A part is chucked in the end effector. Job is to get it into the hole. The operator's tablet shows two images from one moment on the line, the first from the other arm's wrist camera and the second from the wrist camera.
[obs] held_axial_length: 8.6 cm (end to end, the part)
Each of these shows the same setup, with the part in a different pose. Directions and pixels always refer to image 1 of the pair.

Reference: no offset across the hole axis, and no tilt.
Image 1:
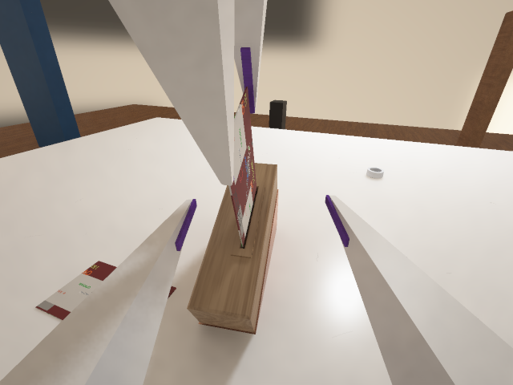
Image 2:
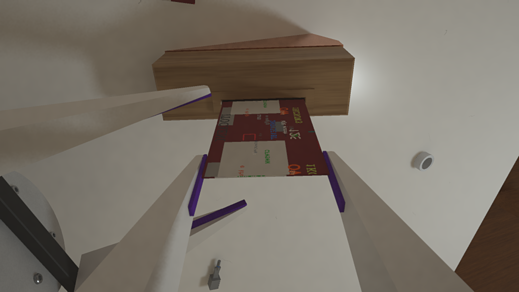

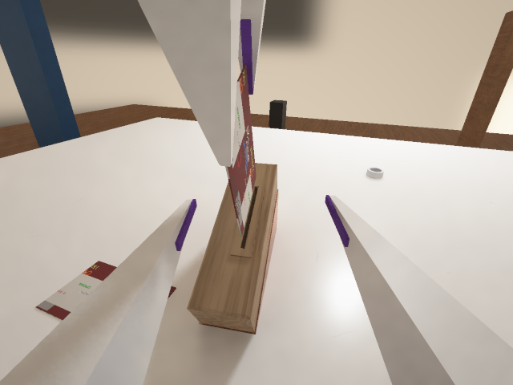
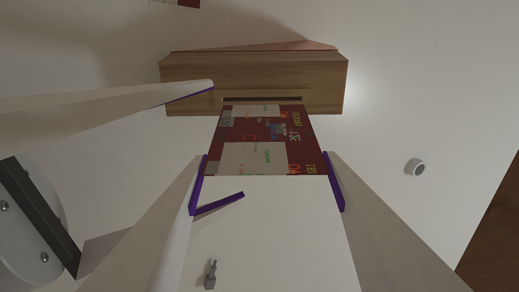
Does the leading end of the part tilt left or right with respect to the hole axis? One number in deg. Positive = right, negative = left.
0
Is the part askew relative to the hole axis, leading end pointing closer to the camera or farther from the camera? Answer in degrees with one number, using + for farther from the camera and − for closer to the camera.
0
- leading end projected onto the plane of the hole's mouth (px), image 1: [250, 213]
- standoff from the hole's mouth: 12.0 mm

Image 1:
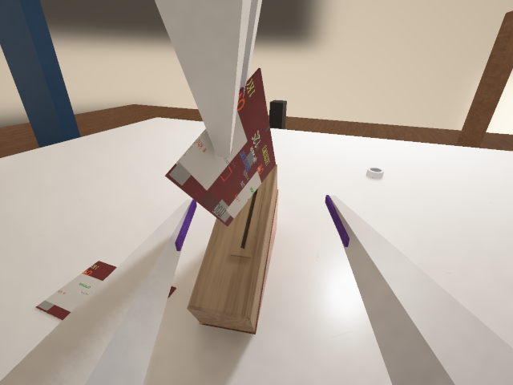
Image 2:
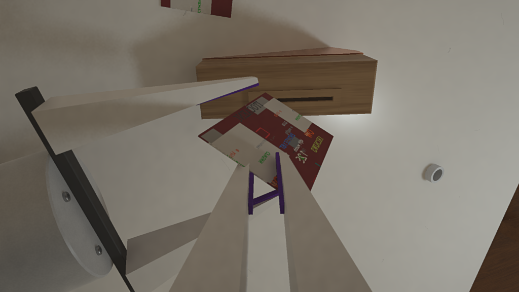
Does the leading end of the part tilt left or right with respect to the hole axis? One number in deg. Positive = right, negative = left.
+7
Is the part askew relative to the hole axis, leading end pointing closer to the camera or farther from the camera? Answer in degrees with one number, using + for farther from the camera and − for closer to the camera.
+20
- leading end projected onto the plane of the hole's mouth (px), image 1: [254, 214]
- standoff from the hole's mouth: 24.0 mm
